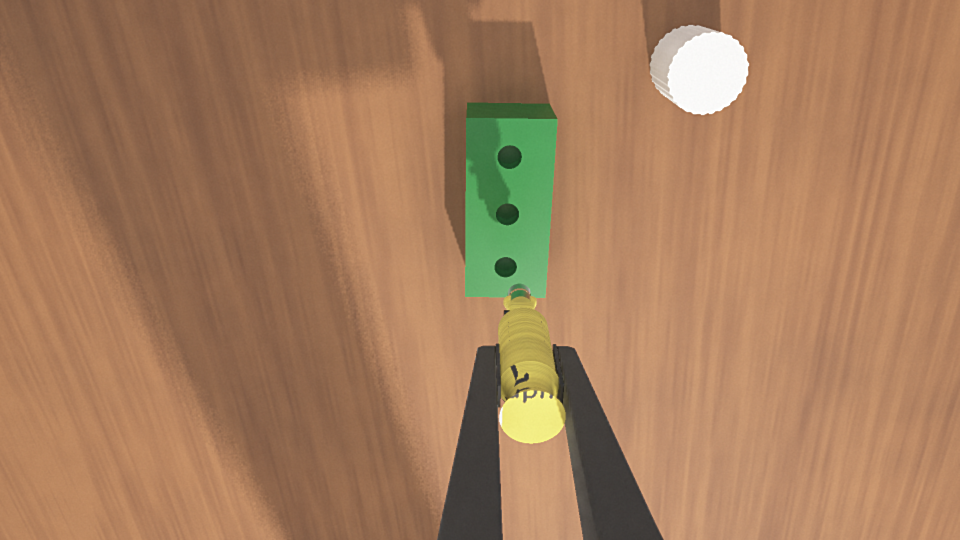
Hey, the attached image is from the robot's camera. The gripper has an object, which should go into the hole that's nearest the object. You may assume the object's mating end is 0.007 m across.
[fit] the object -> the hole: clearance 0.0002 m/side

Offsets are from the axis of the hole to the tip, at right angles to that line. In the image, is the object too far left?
No
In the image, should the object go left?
Yes
